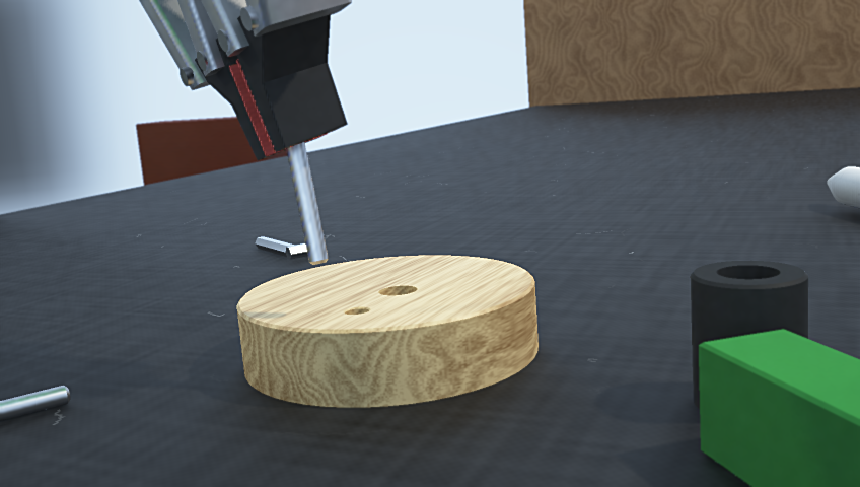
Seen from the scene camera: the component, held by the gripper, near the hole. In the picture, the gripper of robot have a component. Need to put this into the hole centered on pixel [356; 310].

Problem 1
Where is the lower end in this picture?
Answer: (319, 263)
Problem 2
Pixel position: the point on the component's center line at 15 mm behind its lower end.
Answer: (306, 198)
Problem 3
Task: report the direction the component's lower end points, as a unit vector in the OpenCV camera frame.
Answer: [0.20, 0.98, 0.01]
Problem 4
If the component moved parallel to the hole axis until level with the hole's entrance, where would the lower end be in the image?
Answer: (324, 314)
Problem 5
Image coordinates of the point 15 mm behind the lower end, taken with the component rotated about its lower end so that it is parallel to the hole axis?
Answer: (312, 197)
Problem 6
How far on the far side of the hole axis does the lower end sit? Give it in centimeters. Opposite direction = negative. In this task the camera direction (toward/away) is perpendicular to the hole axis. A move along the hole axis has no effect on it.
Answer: -0.06
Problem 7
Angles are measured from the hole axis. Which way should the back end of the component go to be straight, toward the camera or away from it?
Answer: Toward the camera, by 10°.
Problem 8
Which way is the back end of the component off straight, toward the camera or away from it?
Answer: Away from the camera, by 10°.
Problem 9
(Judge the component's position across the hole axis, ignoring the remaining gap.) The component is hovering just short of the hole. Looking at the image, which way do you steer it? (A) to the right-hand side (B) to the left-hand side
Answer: A
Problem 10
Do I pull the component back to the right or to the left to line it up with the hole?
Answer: right
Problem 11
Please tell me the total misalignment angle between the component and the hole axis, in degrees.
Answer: 12
